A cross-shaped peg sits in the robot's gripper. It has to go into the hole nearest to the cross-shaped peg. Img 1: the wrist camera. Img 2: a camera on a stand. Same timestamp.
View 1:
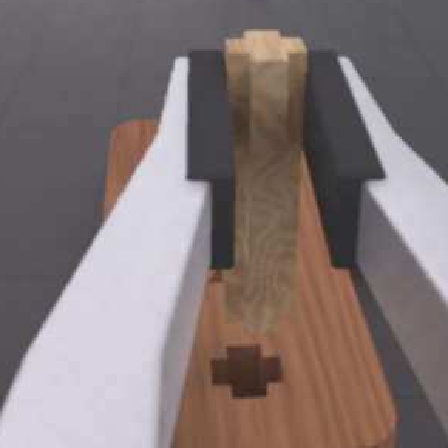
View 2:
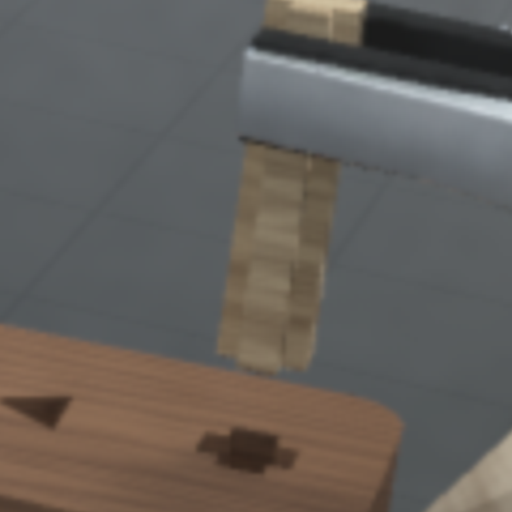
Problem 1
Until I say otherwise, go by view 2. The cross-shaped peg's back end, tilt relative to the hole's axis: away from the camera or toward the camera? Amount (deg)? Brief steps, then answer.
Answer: Tip at [264, 355]
30 mm back along its center line: [295, 145]
If it were straight, that would be at [295, 145]
The difference has a component of 0.0 px away from the camera
At about 2.71 px/mm, that's 0.0 / 2.71 = 0.0 mm
Its back end leans asin(0.0 / 30) = 0° that way
Answer: 0°

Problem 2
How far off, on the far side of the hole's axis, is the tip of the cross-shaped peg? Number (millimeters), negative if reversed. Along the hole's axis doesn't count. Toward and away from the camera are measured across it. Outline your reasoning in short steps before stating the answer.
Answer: View 2: tip at [264, 355], hole at [247, 450]
View 1: tip at [257, 311], hole at [246, 370]
Let g be the gap along the axis, d the offset away from view 2's camera, and s the offset to the right in view 2
s ≈ 0.3 mm
In view 2 it looks 12.7 mm out along the axis: 0.91 g + 0.42 d = 12.7
In view 1 it looks 1.5 mm across the axis (right is positive): 0.97 d + 0.26 s = 1.5
Solving: g = 13.3 mm, d = 1.5 mm
Answer: +1.5

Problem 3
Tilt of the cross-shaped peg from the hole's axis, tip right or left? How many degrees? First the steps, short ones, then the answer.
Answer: Tip at [264, 355]
30 mm back along its center line: [295, 145]
If it were straight, that would be at [295, 145]
The difference has a component of 0.1 px left
At about 7.74 px/mm, that's 0.1 / 7.74 = 0.0 mm
Its back end leans asin(0.0 / 30) = 0° that way
Answer: 0°
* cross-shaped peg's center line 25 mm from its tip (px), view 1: [261, 187]
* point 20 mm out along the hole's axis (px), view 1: [249, 279]
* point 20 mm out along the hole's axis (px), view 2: [268, 313]
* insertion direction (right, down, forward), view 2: [-0.14, 0.91, 0.39]
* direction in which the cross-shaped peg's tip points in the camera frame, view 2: [-0.14, 0.91, 0.39]
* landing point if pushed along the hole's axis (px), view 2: [250, 446]
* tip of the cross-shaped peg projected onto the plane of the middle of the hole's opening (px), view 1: [255, 370]
